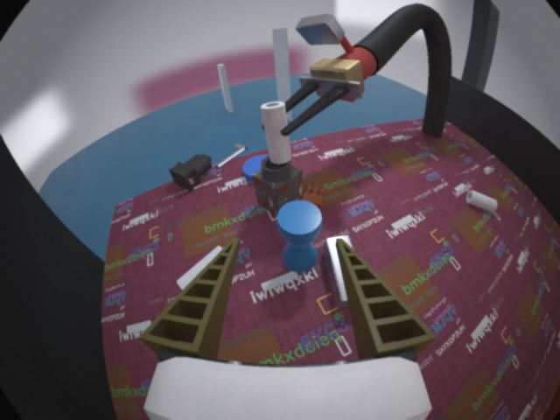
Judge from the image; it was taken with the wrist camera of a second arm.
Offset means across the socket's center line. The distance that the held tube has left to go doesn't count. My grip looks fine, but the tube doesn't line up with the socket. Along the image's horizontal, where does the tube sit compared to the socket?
To the right of it.
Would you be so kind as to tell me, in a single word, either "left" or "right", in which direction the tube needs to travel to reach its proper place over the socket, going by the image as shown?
left
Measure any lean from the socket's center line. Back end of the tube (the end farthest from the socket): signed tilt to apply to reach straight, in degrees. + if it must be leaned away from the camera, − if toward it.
-4°
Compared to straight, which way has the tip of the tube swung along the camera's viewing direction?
Toward the camera
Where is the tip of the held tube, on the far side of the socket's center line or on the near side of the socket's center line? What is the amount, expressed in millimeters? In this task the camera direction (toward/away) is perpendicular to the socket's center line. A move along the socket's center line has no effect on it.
Unclear from this view: somewhere between 11.0 mm to the near side and 1.0 mm to the near side. A closer look or another angle would help.
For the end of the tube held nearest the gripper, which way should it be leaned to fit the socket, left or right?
right
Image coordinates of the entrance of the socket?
(275, 162)
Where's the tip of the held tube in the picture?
(281, 158)
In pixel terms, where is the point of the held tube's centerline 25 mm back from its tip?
(278, 140)
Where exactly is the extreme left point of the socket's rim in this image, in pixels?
(265, 163)
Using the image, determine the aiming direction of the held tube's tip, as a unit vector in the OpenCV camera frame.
[0.12, 0.69, 0.72]
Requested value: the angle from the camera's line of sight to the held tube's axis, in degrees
60
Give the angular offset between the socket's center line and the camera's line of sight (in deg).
55
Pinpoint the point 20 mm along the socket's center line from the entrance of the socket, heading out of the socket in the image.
(274, 149)
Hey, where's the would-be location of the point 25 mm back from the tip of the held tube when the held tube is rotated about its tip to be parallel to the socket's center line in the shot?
(279, 141)
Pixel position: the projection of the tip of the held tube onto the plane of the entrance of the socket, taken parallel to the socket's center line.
(281, 164)
